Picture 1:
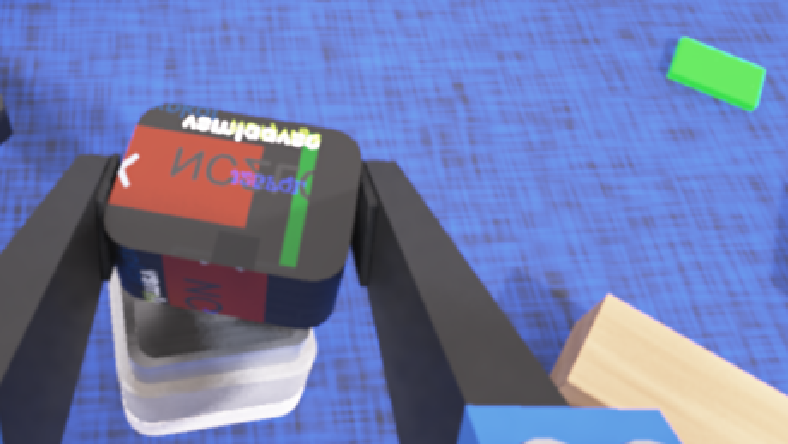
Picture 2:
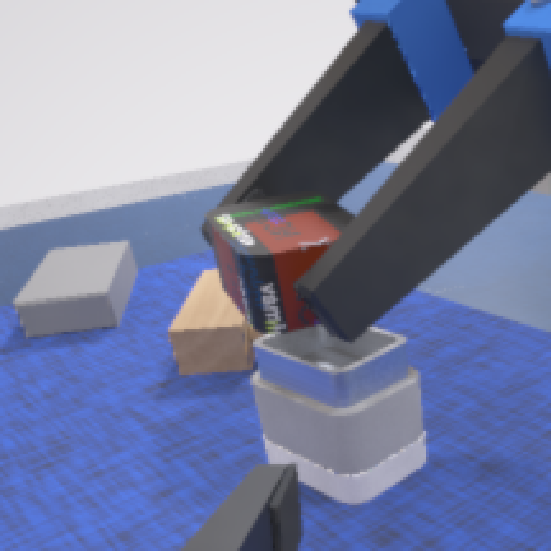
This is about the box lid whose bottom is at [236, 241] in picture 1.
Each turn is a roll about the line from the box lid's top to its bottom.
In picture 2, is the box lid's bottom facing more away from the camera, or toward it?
away
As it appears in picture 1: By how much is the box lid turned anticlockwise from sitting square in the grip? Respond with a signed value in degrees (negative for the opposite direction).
-11
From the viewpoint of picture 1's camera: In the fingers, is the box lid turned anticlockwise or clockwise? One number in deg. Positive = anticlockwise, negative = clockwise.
-11
